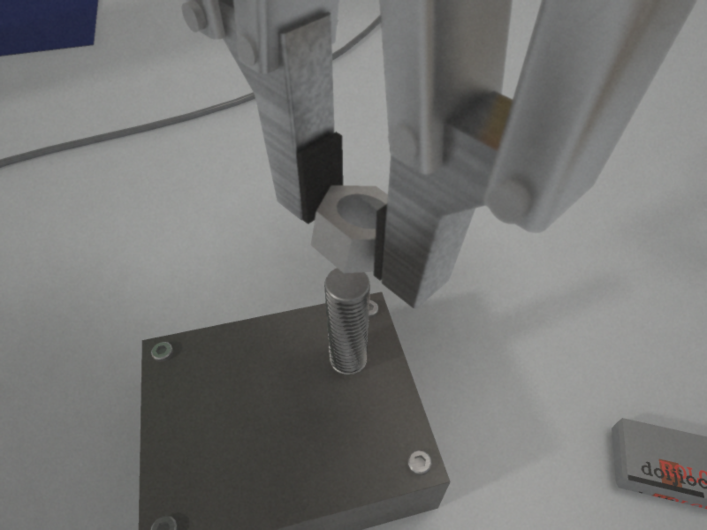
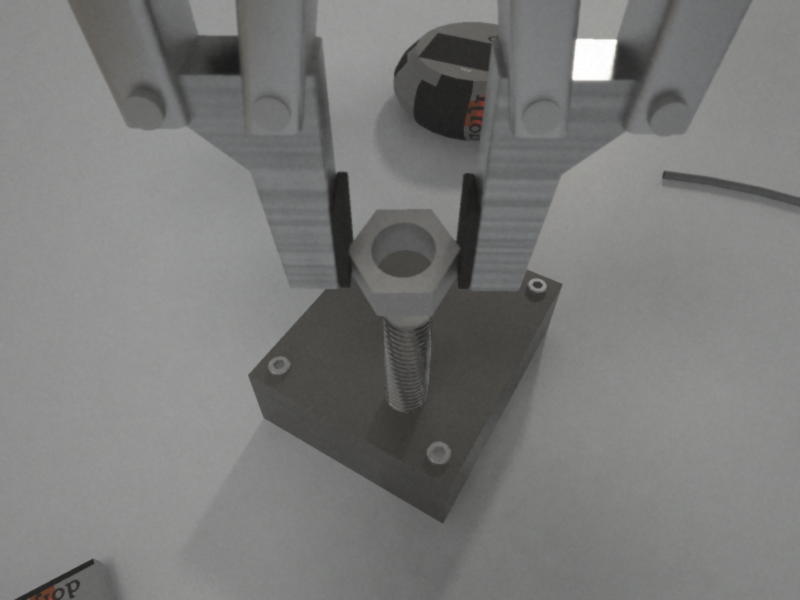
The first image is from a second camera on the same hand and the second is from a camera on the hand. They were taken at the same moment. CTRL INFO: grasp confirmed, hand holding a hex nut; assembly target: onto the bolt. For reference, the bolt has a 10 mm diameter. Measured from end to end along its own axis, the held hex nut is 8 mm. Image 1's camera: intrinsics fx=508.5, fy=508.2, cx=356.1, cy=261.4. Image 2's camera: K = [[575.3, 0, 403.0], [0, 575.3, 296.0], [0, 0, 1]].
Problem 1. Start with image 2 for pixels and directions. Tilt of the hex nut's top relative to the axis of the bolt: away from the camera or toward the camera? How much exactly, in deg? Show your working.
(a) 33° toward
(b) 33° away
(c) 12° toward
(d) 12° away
If it were straight, the hex nut would be seen about 42° from end-on
It's seen about 30° from end-on
Its top leans 42 - 30 = 12° toward the camera, so its leading end points away from the camera
Answer: c
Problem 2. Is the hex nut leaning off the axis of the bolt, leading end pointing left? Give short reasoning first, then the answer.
Leading end at [405, 275]
10 mm back along its center line: [403, 244]
If it were straight, that would be at [405, 233]
The difference has a component of 2.4 px left
At about 6.21 px/mm, that's 2.4 / 6.21 = 0.4 mm
Its top leans asin(0.4 / 10) = 2° that way, so its leading end points right
Answer: No
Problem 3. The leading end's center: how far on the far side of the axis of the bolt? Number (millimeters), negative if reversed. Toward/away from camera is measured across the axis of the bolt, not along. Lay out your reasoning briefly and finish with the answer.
Image 2: leading end at [405, 275], bolt at [408, 307]
Image 1: leading end at [355, 244], bolt at [347, 282]
Let g be the gap along the axis, d the offset away from image 2's camera, and s the offset to the right in image 2
s ≈ -0.7 mm
In image 2 it looks 5.6 mm out along the axis: 0.63 g + 0.77 d = 5.6
In image 1 it looks 7.4 mm out along the axis: 0.62 g - 0.54 d + 0.58 s = 7.4
Solving: g = 11.1 mm, d = -1.8 mm
Answer: -1.8
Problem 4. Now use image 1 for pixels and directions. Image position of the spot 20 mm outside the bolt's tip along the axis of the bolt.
[346, 214]
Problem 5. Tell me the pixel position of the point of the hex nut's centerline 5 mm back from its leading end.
[360, 225]
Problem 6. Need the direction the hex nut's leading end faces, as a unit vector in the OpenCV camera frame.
[-0.19, 0.72, 0.66]
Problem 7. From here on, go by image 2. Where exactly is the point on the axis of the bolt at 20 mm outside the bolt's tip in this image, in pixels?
[409, 231]
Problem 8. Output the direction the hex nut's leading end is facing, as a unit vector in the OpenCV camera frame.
[0.03, 0.47, 0.88]
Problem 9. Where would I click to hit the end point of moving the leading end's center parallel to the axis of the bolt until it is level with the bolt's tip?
[404, 314]
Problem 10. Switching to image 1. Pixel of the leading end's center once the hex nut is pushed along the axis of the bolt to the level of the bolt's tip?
[355, 279]
